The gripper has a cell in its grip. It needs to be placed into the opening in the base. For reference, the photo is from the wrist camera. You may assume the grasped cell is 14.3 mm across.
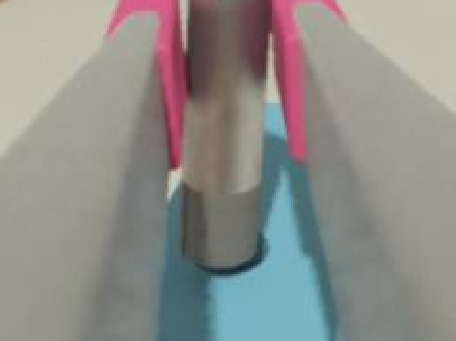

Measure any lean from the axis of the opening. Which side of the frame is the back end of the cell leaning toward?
Right
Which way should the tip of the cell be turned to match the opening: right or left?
Right
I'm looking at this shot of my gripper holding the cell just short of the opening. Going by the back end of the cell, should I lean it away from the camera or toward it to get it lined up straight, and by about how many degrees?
Toward the camera, 5°
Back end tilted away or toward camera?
away
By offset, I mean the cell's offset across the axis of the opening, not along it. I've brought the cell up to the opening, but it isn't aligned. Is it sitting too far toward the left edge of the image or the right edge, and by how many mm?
The left edge, 2.1 mm
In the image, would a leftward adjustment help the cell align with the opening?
No
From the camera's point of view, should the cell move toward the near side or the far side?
Toward the far side.
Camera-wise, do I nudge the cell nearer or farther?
farther
